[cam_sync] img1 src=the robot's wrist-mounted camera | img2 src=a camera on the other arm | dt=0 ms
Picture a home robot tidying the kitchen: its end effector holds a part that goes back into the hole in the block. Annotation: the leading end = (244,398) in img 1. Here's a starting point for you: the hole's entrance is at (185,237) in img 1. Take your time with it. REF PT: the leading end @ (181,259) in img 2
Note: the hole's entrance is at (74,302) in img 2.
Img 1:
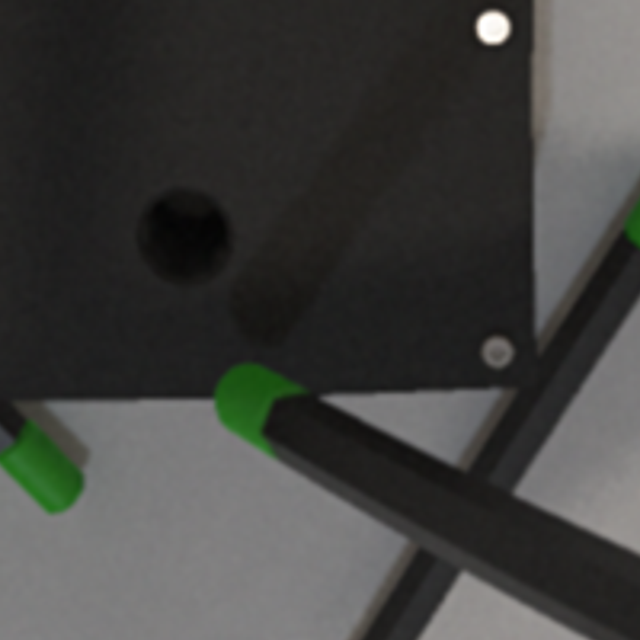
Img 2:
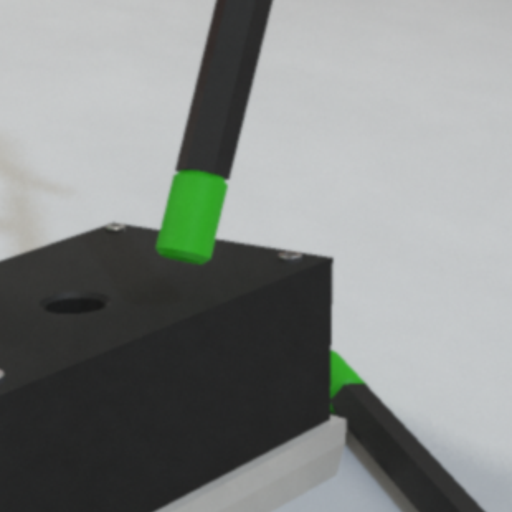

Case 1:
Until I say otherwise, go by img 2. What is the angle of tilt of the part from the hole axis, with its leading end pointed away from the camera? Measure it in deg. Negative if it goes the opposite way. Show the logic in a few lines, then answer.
If it were straight, the part would be seen about 74° from end-on
It's seen about 95° from end-on
Its tail end leans 95 - 74 = 21° further from the camera, so its leading end points nearer to the camera
Answer: -21

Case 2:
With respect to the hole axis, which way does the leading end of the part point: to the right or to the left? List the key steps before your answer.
Leading end at (181,259)
30 mm back along its center line: (222,88)
If it were straight, that would be at (177,83)
The difference has a component of 49.3 px to the right
At about 6.23 px/mm, that's 49.3 / 6.23 = 7.9 mm
Its tail end leans asin(7.9 / 30) = 15° that way, so its leading end points to the left
Answer: Left

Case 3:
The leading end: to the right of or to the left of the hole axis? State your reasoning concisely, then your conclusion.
Leading end at (181,259), hole at (74,302)
Gap along the axis ≈ 9.3 mm
Pushed straight in, it lands at (182,310)
Its miss has a component of 107.5 px to the right
Scale that way ≈ 5.74 px/mm
Offset = 107.5 / 5.74 = 18.7 mm
Answer: Right

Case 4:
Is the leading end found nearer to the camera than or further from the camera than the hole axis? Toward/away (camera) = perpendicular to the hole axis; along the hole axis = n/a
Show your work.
Img 2: leading end at (181,259), hole at (74,302)
Img 1: leading end at (244,398), hole at (185,237)
Let g be the gap along the axis, d the offset away from img 2's camera, and s the offset to the right in img 2
s ≈ 18.7 mm
In img 2 it looks 6.4 mm out along the axis: 0.95 g + 0.31 d - 0.01 s = 6.4
In img 1 it looks 17.1 mm out along the axis: 0.24 g - 0.86 d + 0.46 s = 17.1
Solving: g = 9.3 mm, d = -7.3 mm
Answer: Nearer
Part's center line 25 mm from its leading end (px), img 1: (331,448)
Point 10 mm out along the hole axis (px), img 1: (179,255)
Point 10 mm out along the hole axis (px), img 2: (72,250)
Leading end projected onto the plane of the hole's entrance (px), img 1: (246,375)

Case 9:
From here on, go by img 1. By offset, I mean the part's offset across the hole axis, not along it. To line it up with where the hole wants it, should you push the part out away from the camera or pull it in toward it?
Pull in

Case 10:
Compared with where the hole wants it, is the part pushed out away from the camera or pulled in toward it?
Pushed out
